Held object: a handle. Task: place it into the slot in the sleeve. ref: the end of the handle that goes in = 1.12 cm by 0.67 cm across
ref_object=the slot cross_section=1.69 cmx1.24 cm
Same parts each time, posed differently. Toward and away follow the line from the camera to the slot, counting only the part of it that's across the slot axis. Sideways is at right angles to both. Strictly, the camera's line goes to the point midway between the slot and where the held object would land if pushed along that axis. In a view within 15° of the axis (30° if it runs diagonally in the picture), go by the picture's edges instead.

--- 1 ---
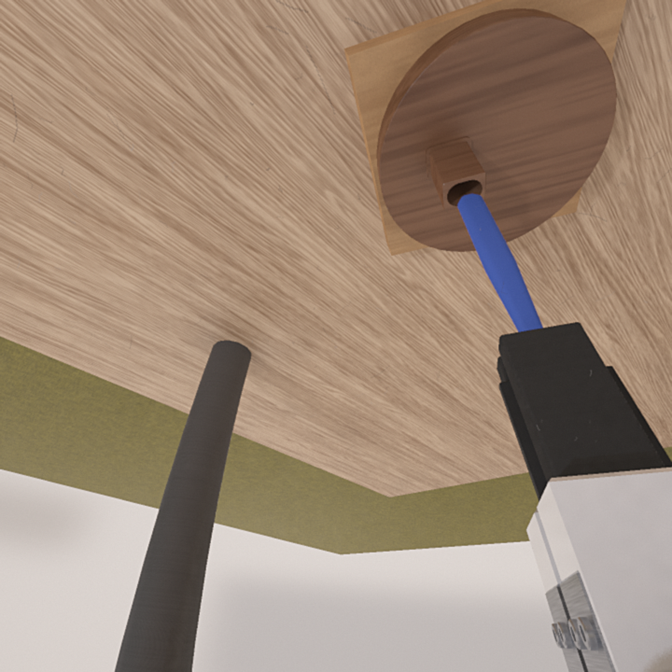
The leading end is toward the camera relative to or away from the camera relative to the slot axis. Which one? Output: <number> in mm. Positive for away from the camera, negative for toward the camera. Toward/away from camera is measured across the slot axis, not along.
-2.4
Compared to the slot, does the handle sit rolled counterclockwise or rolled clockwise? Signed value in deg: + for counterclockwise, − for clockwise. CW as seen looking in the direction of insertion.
0
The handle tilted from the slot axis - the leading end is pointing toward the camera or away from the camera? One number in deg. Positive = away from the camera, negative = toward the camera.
0
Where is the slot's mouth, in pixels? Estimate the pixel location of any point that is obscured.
(464, 193)
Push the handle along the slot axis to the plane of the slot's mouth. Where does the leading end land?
(463, 189)
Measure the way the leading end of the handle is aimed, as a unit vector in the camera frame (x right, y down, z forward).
[-0.01, -0.76, 0.65]

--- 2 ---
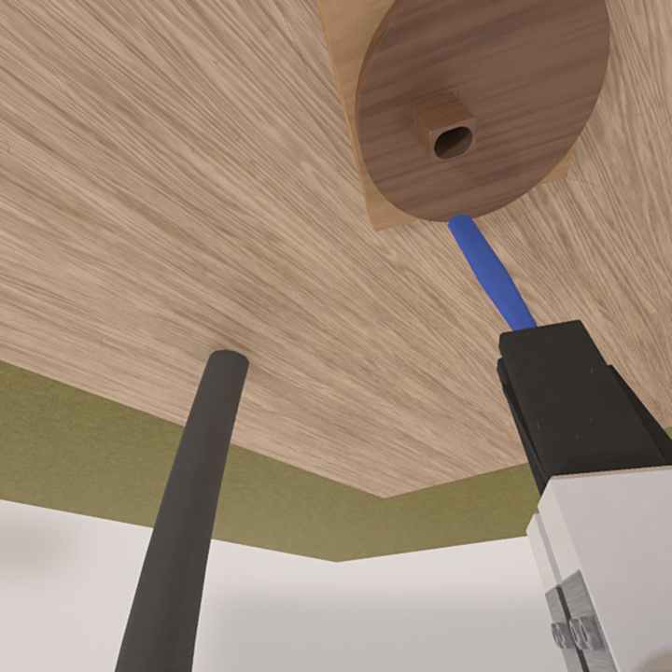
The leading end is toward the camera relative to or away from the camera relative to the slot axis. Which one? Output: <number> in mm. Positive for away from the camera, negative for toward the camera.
28.5
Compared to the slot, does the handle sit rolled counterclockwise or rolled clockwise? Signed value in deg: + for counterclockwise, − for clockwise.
-2
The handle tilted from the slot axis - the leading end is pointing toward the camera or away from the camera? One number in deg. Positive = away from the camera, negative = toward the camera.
5
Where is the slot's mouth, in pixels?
(453, 143)
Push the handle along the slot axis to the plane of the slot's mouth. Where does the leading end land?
(451, 208)
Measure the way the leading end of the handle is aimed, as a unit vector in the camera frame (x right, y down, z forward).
[-0.04, -0.69, 0.72]
